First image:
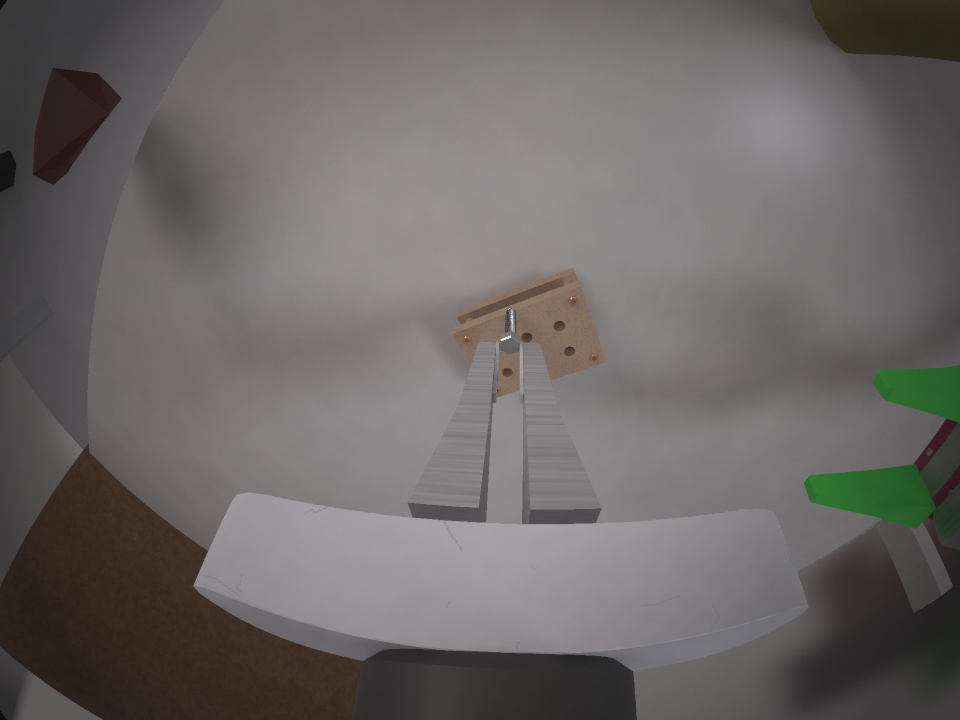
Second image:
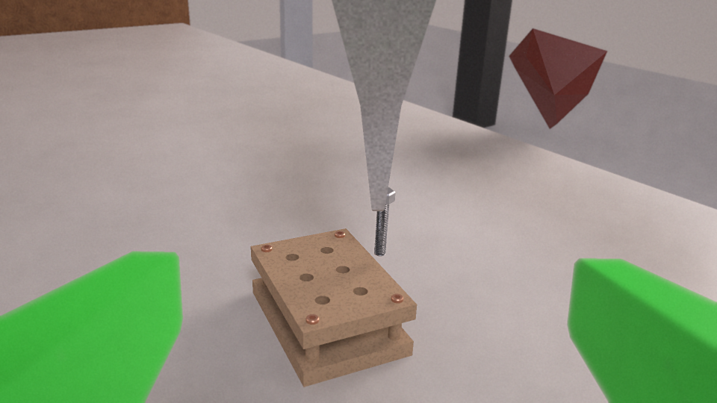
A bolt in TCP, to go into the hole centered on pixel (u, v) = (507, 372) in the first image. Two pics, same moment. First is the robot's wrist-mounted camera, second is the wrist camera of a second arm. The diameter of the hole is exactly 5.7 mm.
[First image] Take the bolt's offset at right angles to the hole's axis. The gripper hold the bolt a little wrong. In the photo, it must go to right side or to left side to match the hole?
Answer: Left side
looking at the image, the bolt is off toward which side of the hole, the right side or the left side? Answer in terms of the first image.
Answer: the right side
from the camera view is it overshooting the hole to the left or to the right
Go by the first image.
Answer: to the right
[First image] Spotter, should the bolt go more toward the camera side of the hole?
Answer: No
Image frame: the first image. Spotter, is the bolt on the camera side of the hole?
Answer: Yes
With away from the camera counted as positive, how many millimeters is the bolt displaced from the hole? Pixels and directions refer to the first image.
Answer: -36.6 mm
